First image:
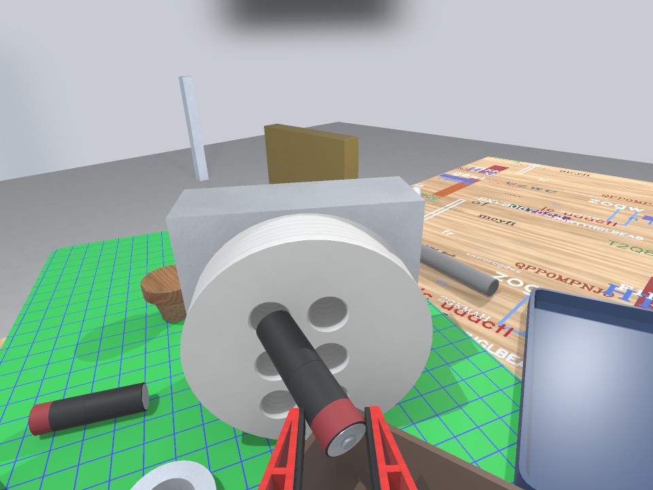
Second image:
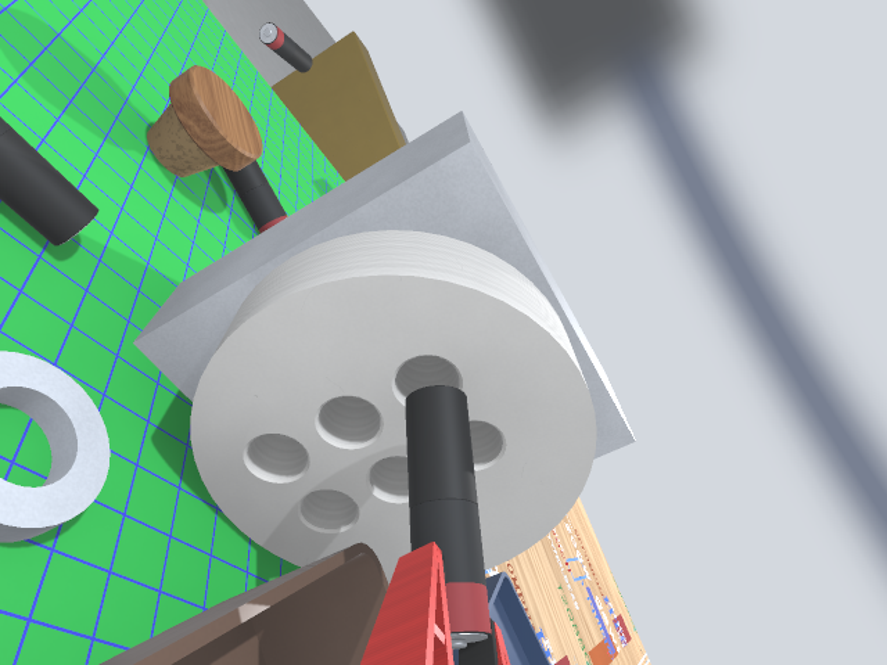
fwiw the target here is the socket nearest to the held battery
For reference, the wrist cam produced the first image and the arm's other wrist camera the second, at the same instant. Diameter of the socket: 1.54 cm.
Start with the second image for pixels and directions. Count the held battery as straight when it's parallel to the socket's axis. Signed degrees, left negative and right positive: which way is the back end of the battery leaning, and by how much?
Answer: +3°
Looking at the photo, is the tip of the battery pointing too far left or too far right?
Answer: It's pointing too far left.
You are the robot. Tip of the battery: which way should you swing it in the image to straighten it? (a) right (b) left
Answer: a
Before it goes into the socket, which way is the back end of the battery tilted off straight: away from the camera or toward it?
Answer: The back end is tilted 25° away from the camera.
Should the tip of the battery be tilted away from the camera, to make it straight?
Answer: Yes
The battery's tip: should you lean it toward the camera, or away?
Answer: away
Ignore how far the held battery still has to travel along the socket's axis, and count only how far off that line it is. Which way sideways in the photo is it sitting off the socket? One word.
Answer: right
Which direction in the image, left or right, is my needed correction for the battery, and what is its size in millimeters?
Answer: Left, 2.0 mm
